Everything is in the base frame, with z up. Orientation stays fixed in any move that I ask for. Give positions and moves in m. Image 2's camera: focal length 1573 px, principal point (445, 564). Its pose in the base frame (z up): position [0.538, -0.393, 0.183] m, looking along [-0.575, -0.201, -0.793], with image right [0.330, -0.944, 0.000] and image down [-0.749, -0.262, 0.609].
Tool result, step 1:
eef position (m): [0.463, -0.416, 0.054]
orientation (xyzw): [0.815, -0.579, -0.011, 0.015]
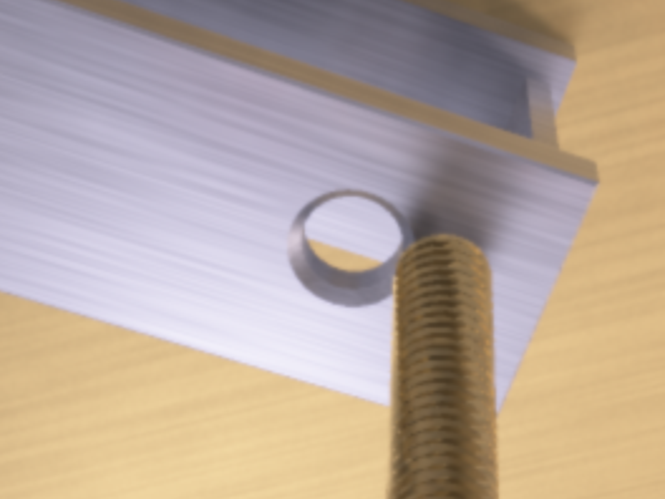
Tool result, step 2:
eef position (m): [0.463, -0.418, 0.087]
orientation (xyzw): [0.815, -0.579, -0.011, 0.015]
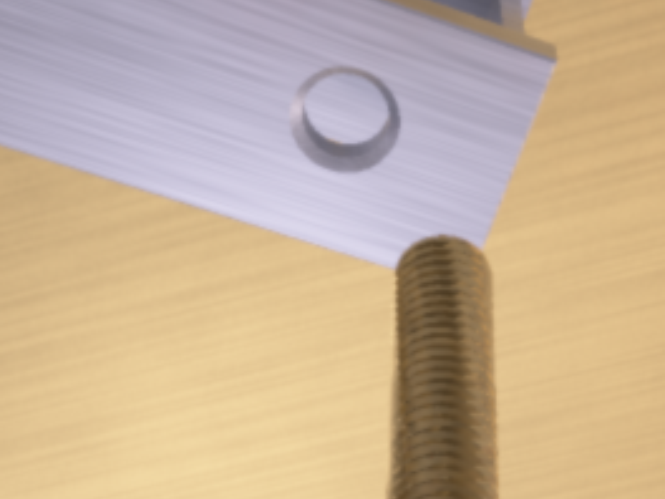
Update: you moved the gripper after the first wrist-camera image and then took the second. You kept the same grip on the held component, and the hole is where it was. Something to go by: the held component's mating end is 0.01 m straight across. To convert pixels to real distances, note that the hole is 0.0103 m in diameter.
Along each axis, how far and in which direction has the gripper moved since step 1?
[0.000, -0.002, 0.033]
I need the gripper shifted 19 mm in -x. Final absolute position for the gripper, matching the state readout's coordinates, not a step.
[0.444, -0.418, 0.087]
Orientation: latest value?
[0.815, -0.579, -0.011, 0.015]
